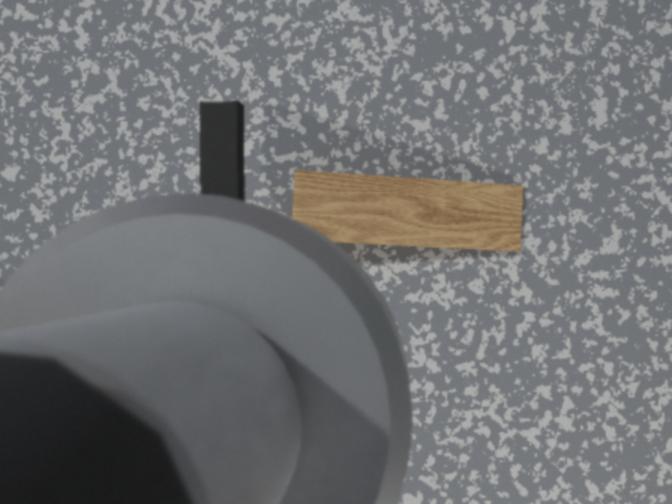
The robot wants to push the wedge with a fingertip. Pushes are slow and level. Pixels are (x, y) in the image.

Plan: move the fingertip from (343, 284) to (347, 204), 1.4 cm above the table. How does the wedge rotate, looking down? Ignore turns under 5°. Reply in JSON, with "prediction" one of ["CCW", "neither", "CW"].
{"prediction": "CW"}
